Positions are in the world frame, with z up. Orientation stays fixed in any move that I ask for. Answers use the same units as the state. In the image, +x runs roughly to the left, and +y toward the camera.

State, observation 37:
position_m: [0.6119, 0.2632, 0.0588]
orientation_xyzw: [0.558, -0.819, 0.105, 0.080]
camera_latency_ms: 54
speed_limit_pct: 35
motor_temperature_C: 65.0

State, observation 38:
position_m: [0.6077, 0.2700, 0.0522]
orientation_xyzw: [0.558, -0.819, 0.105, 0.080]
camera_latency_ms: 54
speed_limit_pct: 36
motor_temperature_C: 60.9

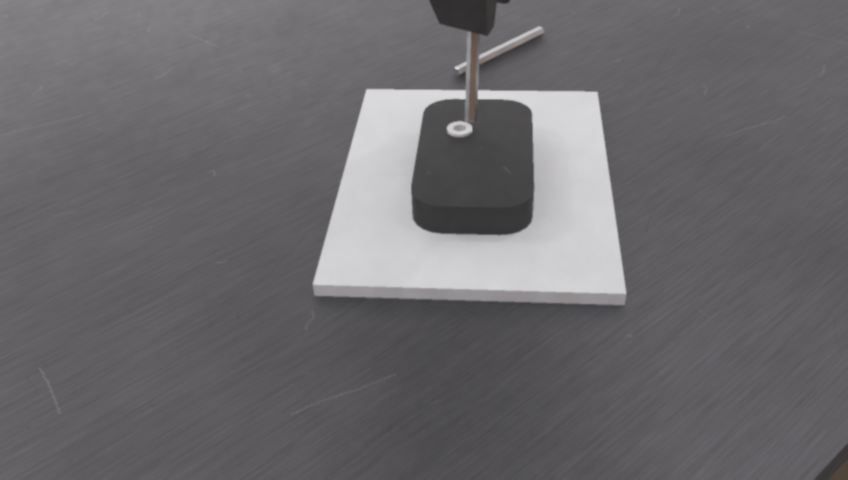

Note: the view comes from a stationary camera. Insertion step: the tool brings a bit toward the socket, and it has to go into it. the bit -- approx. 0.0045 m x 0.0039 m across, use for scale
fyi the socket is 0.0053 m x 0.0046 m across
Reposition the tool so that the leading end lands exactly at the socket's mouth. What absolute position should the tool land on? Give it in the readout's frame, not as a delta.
[0.6116, 0.2728, 0.0509]
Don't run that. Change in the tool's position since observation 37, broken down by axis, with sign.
[-0.0042, 0.0068, -0.0066]
